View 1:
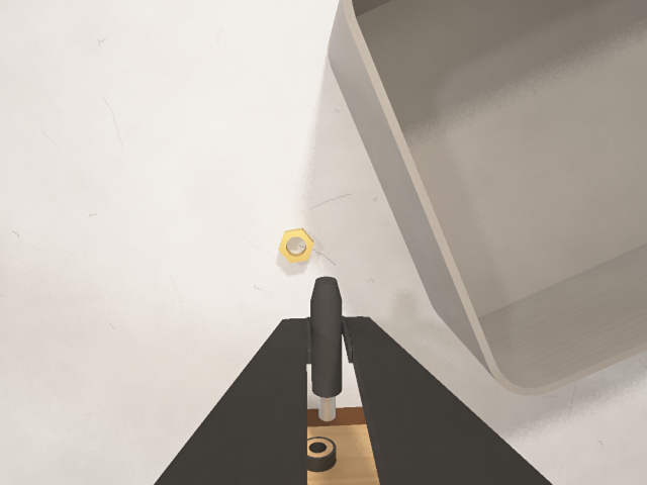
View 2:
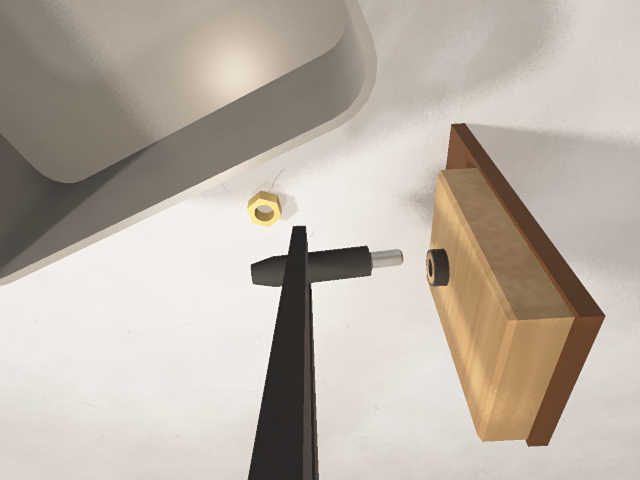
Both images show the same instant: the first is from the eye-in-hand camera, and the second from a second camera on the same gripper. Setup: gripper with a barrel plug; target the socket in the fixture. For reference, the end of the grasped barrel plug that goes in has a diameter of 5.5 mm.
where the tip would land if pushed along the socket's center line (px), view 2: (429, 255)

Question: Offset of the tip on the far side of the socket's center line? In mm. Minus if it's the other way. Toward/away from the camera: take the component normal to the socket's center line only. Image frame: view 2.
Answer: -0.4
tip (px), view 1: (327, 417)
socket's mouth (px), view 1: (317, 447)
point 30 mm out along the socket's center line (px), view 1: (316, 362)
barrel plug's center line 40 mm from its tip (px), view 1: (326, 306)
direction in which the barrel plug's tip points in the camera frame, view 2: [0.99, -0.11, 0.06]
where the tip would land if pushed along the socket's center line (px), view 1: (327, 442)

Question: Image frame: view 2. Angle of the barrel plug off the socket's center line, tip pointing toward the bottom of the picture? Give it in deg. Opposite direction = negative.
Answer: -3

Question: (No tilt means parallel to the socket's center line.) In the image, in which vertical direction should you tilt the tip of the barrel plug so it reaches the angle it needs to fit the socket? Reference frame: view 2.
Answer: Down
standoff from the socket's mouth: 9.0 mm
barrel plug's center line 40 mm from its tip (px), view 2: (279, 271)

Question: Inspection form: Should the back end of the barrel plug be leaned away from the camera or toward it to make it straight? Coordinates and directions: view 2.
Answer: The back end should be leaned 4° away from the camera.

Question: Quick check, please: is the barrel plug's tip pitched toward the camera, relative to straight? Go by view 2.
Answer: No
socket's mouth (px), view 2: (430, 267)
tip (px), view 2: (401, 256)
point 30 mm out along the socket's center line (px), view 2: (338, 273)

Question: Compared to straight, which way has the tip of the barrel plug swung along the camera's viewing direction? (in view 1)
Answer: Away from the camera

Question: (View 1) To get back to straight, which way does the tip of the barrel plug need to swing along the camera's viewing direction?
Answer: Toward the camera

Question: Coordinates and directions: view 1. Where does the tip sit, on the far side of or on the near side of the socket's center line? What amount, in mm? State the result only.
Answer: far side, 2.5 mm

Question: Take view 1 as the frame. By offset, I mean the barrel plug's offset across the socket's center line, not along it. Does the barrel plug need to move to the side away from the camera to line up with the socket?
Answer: No
